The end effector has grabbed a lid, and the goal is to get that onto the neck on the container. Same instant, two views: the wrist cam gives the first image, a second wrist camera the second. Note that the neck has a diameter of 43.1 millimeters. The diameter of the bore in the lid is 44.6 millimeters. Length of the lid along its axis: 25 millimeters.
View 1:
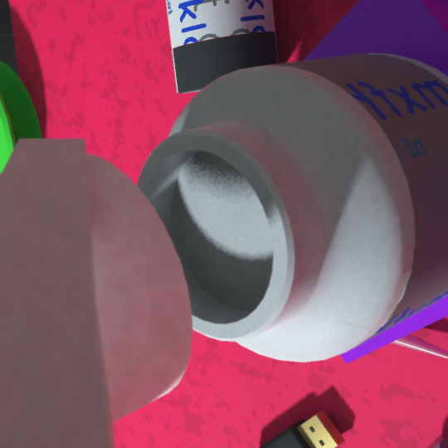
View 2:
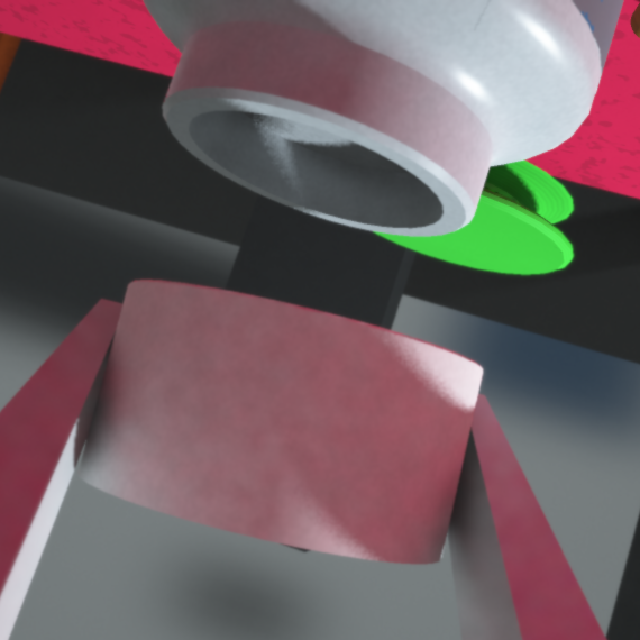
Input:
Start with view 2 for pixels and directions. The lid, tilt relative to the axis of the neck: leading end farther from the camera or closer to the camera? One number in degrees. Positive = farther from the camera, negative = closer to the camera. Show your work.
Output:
If it were straight, the lid would be seen about 83° from end-on
It's seen about 85° from end-on
Its tail end leans 85 - 83 = 2° farther from the camera, so its leading end points closer to the camera
So: -2

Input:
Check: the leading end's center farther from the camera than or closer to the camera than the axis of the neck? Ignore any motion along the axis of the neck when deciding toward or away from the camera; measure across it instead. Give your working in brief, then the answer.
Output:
View 2: leading end at [306, 329], neck at [315, 175]
View 1: leading end at [105, 276], neck at [200, 238]
Let g be the gap along the axis, d the offset away from view 2's camera, and s the offset to the right in view 2
s ≈ 5.6 mm
In view 2 it looks 20.0 mm out along the axis: 0.96 g + 0.29 d - 0.01 s = 20.0
In view 1 it looks 1.5 mm across the axis (down is positive): -0.54 d + 0.84 s = 1.5
Solving: g = 19.1 mm, d = 5.9 mm
So: farther
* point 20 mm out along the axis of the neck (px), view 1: [123, 263]
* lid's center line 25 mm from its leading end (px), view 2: [262, 510]
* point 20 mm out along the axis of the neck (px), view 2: [266, 316]
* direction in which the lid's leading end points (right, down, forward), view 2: [0.23, -0.97, 0.11]
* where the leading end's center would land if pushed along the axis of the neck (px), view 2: [350, 200]
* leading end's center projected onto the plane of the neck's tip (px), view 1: [177, 253]

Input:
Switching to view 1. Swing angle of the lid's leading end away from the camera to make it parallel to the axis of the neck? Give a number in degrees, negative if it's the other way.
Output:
4
